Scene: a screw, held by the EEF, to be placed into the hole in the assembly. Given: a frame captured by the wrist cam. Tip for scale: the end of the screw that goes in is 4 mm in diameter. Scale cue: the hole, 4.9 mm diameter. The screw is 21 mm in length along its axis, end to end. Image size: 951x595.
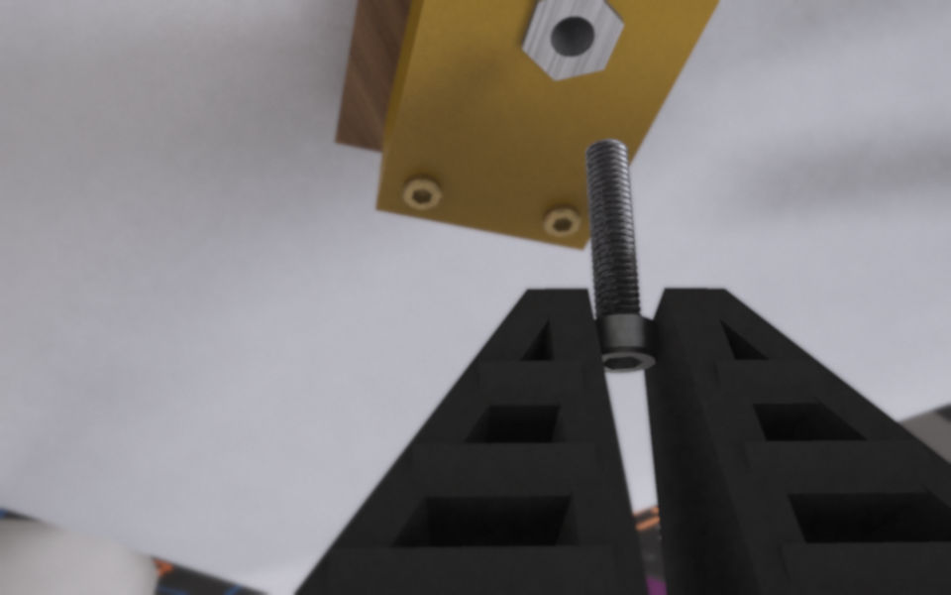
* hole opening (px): (572, 37)
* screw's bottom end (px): (606, 150)
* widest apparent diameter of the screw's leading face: 43 px
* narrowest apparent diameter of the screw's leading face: 24 px
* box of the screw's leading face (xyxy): [584, 137, 627, 162]
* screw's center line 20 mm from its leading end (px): (620, 353)
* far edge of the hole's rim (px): (576, 56)
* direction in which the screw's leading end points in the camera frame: [0.01, -0.92, 0.40]
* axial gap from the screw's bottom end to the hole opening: 20 mm
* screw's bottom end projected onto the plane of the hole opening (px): (584, 40)
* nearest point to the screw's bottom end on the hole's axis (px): (592, 147)
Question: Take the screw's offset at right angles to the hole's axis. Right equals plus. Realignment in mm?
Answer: -1 mm
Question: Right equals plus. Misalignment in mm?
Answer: 1 mm
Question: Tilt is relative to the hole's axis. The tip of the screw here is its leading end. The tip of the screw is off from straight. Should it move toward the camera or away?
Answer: away
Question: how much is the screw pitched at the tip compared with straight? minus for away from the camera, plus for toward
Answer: +17°
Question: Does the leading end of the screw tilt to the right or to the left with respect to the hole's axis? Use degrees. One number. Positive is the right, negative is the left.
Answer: 6
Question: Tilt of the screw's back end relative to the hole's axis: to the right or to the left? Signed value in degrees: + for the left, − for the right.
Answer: 6
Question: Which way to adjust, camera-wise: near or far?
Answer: Near.
